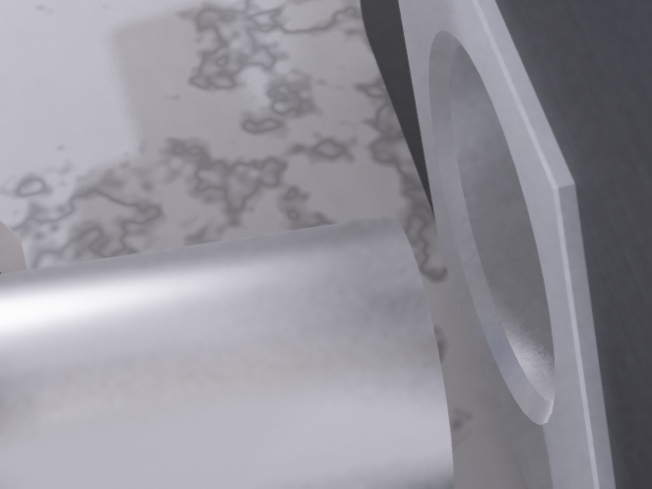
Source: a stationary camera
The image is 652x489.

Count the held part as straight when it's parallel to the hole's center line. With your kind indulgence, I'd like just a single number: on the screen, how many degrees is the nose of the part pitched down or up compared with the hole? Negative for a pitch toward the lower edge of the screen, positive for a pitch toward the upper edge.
-6°

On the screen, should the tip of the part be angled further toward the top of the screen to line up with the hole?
Yes

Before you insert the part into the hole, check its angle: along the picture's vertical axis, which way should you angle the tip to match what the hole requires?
Up

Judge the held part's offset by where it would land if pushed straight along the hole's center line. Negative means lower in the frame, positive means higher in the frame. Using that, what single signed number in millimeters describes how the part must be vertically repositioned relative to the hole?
+14 mm

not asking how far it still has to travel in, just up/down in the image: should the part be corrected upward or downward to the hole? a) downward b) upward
b

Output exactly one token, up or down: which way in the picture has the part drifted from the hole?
down

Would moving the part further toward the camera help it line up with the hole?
Yes

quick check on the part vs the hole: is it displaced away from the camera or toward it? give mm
away from the camera, 3 mm
